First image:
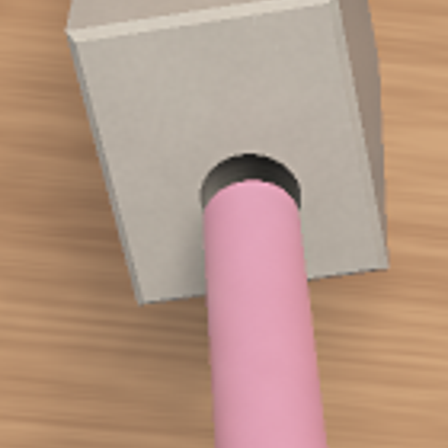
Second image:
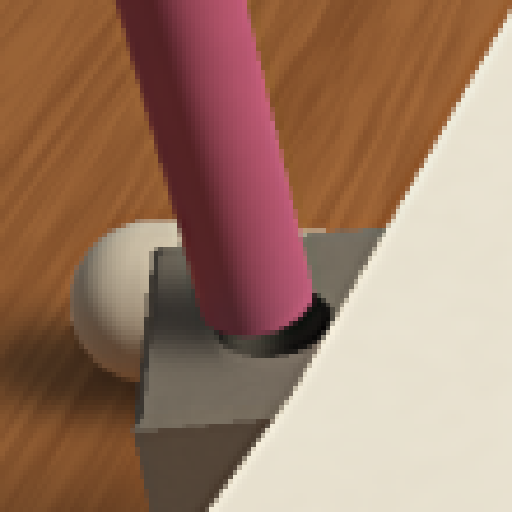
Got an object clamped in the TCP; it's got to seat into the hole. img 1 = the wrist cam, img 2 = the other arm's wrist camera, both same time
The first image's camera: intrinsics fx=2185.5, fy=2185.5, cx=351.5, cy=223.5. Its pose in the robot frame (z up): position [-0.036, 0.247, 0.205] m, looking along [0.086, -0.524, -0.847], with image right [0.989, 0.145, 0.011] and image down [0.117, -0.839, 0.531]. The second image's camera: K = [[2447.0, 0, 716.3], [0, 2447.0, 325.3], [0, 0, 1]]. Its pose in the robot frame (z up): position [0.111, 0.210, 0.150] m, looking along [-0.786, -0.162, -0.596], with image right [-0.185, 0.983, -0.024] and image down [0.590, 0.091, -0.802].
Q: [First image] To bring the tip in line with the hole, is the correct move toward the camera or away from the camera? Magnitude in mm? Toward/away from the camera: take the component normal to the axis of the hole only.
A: Toward, 1.0 mm

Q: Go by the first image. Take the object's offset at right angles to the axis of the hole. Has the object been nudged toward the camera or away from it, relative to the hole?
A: Away from it

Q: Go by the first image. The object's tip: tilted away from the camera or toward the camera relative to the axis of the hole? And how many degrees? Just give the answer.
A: Toward, 2 degrees

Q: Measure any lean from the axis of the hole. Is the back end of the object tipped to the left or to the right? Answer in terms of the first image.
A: right

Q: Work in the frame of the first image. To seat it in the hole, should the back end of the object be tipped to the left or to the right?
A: left
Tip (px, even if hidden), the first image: (250, 216)
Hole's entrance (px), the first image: (250, 197)
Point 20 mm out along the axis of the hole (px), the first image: (243, 327)
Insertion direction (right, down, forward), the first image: [-0.01, -0.53, 0.85]
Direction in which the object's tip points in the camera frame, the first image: [-0.09, -0.57, 0.82]
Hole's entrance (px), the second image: (275, 322)
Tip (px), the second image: (258, 306)
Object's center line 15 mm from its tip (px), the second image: (217, 147)
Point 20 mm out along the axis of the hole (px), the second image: (237, 96)
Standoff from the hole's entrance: 1.5 mm
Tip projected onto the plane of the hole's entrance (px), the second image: (261, 322)
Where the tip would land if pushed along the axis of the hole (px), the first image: (251, 207)
